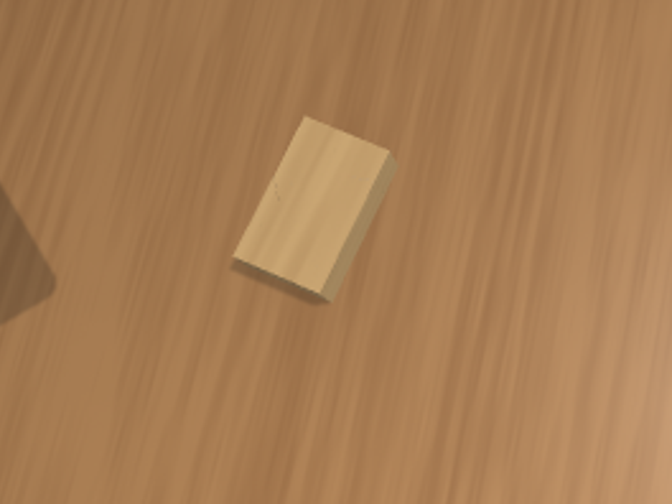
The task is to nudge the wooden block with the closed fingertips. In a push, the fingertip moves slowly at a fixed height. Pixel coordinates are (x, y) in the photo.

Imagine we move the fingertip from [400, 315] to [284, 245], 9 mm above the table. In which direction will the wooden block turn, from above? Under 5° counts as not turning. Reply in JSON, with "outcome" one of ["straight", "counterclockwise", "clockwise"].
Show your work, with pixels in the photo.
In the photo, it goes mostly left.
The center of mass is at [318, 209].
The push's line passes below the center of mass.
Pushing left, below the center of mass, turns it clockwise.
Answer: {"outcome": "clockwise"}
